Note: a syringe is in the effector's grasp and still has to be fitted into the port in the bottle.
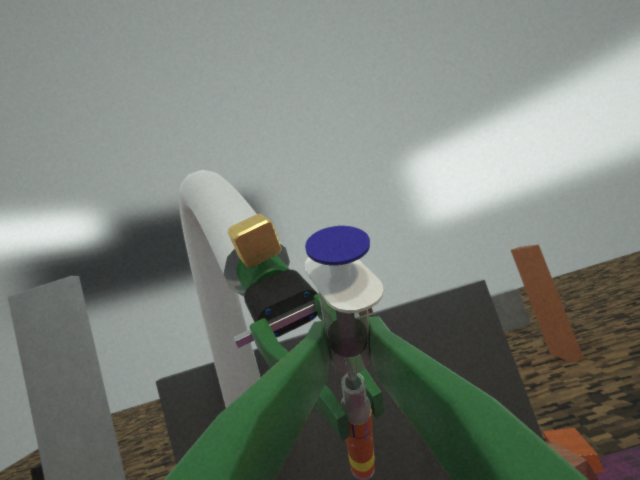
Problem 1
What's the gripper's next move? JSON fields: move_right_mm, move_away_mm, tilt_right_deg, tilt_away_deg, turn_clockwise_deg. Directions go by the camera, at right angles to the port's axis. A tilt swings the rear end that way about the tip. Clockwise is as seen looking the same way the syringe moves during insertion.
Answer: {"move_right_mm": 0.0, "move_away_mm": 0.0, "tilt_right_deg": 0, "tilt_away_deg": 0, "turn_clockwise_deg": 0}
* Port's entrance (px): (353, 382)
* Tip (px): (352, 376)
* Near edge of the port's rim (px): (353, 389)
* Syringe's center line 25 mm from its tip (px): (348, 344)
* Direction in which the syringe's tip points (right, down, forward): [0.13, 0.83, 0.54]
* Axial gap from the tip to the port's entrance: 4.9 mm
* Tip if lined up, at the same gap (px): (352, 376)
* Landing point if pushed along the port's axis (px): (353, 382)
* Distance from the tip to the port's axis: 0.0 mm
